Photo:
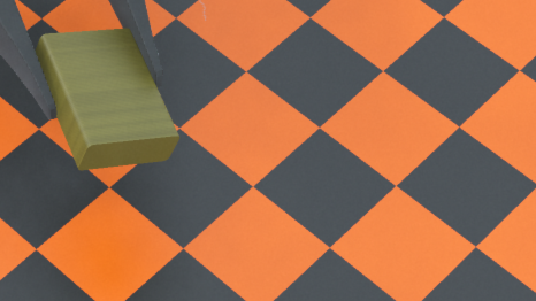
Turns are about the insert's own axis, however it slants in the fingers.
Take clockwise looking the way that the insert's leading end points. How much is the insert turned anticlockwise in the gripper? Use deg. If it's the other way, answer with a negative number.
+18
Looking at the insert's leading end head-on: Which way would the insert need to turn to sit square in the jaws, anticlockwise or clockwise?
Anticlockwise
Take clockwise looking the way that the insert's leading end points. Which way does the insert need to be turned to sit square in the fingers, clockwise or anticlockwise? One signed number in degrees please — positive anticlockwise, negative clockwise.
-18
